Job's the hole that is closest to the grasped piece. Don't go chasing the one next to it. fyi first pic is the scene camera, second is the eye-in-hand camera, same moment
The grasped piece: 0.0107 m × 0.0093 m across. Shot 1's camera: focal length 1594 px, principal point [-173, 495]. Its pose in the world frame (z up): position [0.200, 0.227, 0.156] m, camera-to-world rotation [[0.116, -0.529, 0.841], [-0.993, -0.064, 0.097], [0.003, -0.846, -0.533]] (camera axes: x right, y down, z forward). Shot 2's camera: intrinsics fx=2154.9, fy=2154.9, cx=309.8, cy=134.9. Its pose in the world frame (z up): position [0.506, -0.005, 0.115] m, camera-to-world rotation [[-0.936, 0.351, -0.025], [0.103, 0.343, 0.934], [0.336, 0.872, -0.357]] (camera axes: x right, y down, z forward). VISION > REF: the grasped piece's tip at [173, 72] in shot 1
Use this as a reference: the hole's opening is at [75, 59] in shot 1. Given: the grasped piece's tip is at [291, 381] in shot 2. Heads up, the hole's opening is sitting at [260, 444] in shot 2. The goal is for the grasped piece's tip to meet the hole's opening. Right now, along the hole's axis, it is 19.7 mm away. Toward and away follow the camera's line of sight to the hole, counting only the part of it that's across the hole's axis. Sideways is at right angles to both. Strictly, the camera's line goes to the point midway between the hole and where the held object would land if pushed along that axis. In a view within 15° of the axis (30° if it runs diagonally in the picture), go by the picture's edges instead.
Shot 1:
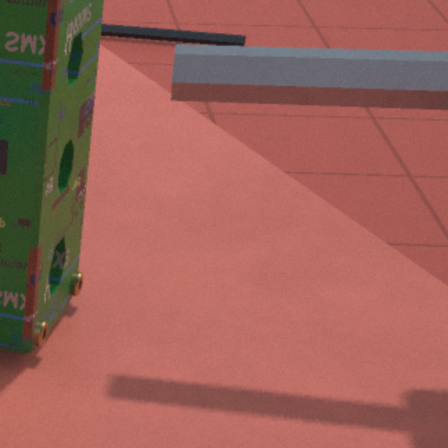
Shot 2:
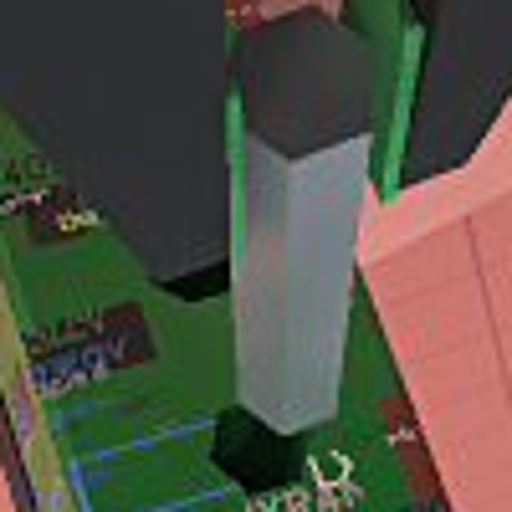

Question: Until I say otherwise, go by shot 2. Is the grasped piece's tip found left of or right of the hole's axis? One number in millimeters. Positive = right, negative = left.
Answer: -0.1
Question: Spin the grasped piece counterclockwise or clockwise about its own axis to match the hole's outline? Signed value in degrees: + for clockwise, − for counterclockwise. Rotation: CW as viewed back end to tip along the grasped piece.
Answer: +3
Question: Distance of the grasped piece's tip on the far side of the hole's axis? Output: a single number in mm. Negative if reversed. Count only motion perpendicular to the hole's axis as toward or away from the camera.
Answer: +0.1
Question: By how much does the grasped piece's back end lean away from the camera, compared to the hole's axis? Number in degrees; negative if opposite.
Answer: -9
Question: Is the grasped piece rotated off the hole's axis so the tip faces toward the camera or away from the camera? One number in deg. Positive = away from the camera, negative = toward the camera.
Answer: +9
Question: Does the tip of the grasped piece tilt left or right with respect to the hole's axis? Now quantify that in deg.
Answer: right, 6°
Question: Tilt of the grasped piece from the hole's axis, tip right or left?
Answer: right
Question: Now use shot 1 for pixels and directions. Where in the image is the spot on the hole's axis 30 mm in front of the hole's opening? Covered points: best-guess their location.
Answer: [226, 78]
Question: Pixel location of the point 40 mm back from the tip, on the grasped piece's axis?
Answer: [389, 79]
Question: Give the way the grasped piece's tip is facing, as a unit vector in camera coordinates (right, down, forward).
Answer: [-0.97, -0.09, 0.21]
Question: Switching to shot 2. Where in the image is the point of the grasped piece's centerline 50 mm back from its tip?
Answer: [296, 223]
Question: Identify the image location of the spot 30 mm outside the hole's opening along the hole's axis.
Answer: [310, 345]
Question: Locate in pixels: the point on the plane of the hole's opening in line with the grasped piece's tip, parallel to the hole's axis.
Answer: [259, 443]
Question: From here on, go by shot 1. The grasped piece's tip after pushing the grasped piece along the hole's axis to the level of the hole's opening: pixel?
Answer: [75, 60]
